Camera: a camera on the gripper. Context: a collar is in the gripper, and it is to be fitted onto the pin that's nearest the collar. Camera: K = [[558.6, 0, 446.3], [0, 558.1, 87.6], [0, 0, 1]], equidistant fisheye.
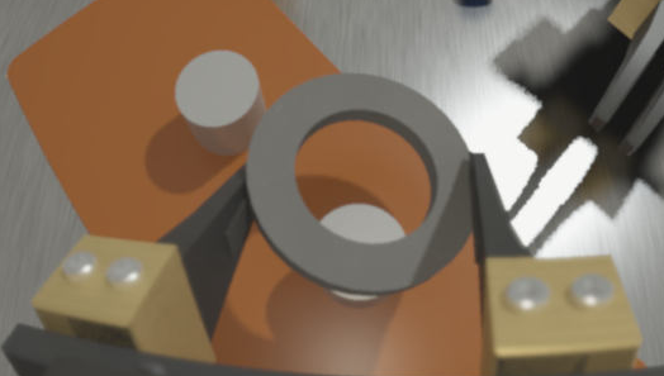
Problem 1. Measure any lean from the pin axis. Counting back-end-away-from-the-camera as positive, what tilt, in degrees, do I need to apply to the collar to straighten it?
-6 degrees

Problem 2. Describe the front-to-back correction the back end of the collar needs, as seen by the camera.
Leaning toward the camera

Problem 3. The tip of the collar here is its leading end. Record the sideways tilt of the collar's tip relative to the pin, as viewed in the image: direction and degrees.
Left, 11°

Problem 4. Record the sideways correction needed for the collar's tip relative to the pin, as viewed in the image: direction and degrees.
Right, 11°

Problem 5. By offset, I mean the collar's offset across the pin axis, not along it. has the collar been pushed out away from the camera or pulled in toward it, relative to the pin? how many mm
pushed out away from the camera, 13 mm

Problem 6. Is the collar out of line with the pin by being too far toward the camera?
No

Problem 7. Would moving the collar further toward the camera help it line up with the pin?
Yes
